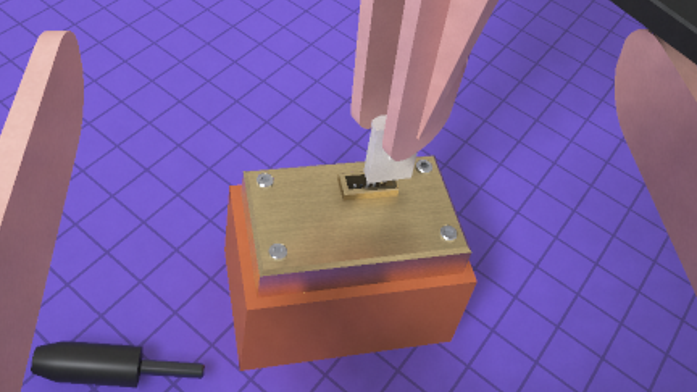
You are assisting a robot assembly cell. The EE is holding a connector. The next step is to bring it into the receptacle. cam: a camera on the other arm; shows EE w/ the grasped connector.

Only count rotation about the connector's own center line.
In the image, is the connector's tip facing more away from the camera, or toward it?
Away
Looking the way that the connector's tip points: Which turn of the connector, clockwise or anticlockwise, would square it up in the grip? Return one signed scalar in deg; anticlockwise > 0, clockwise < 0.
26
